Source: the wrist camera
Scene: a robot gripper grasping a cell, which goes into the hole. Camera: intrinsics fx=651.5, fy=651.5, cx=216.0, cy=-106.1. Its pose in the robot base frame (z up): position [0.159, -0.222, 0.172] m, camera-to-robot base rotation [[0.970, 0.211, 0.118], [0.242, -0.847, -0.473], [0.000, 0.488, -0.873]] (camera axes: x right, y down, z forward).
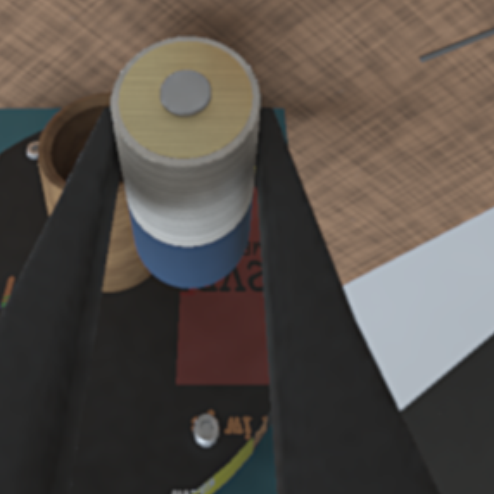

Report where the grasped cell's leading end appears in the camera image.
[191, 224]

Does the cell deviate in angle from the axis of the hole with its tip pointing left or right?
right

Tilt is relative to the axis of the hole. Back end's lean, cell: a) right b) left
b

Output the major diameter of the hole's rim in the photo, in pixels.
108

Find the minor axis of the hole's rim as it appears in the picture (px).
83

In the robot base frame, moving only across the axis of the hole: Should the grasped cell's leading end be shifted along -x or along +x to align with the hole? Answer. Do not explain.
-x

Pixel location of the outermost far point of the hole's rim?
[102, 100]

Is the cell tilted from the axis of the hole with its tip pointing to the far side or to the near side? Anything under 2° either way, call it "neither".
far side

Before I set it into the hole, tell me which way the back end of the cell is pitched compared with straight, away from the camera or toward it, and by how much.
Toward the camera by 10°

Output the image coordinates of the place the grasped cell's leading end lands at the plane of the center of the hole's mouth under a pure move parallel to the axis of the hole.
[192, 235]

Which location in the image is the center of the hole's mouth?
[103, 140]

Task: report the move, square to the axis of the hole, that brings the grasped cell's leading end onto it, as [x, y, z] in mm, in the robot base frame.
[-23.5, -5.8, -26.4]

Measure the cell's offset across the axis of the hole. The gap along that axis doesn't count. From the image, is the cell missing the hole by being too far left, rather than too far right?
No

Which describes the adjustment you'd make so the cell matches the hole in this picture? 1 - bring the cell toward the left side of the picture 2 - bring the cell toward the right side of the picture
1

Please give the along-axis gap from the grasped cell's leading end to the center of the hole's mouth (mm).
4

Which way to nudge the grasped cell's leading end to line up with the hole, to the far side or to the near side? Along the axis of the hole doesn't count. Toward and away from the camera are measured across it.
far side

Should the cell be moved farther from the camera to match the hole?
Yes

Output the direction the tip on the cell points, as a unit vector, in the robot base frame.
[0.24, -0.96, -0.18]
